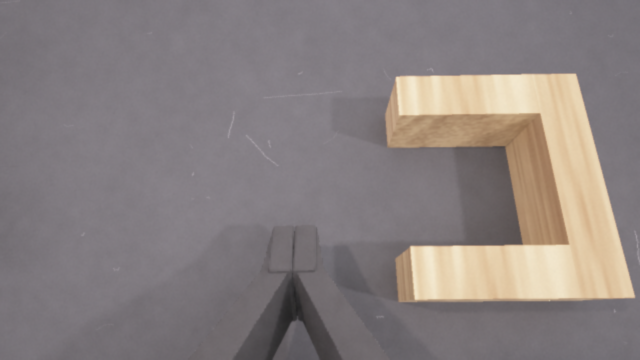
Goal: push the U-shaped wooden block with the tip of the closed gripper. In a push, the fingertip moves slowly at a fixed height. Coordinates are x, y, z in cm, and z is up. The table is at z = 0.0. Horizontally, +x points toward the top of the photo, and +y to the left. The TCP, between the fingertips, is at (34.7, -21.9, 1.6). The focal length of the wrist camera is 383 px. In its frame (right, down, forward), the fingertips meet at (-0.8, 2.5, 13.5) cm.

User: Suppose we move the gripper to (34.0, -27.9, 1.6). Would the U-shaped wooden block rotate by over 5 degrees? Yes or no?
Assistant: Yes

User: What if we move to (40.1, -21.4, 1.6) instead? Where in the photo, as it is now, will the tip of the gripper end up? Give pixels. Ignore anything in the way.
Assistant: (286, 114)

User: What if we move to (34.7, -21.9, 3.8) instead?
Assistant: (291, 240)

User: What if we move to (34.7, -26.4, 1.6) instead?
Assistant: (423, 251)
